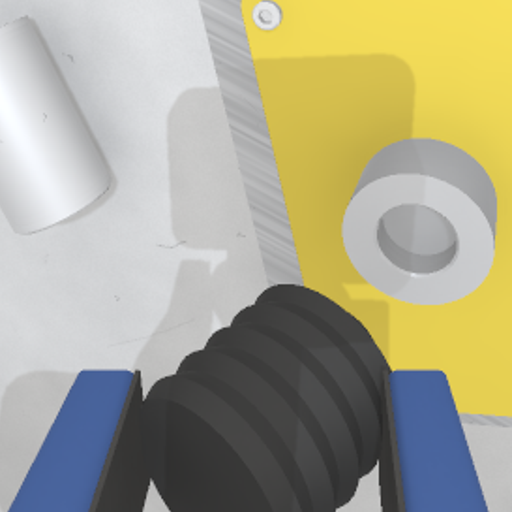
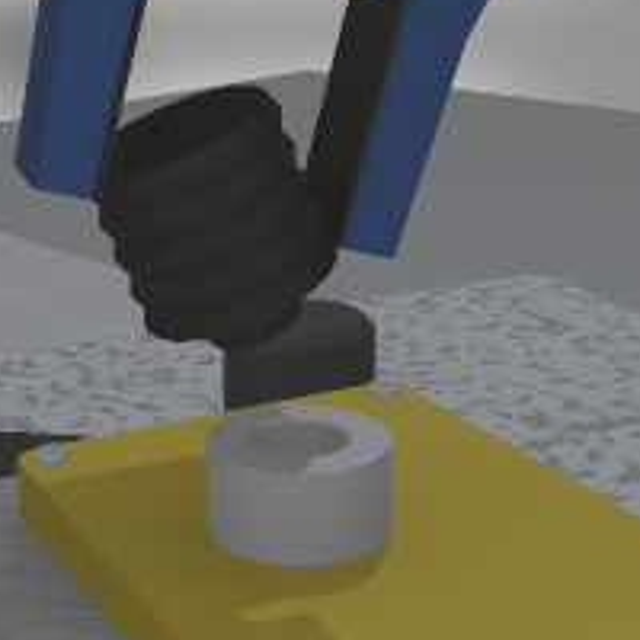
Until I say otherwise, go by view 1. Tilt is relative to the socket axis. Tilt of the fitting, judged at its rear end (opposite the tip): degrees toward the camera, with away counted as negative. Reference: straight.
-6°
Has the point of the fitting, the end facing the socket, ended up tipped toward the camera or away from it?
Toward the camera
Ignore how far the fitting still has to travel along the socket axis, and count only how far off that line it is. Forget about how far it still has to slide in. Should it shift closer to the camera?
Yes
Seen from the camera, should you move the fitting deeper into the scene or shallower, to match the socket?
Shallower
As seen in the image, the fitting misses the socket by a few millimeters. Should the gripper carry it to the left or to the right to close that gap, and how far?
To the right, 6.5 mm
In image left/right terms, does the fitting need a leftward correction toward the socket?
No
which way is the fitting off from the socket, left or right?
left
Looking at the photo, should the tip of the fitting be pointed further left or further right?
It should be pointed further left.
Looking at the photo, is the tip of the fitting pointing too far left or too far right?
It's pointing too far right.
